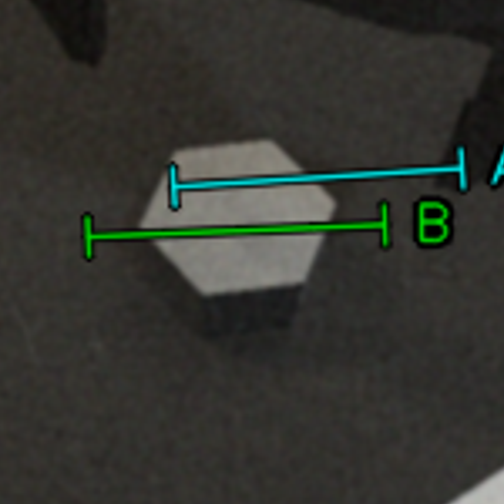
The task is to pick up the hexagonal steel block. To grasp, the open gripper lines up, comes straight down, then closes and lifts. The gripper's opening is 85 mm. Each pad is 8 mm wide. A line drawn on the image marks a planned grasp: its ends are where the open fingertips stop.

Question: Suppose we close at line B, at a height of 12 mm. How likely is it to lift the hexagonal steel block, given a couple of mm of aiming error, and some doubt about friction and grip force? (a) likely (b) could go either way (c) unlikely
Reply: a
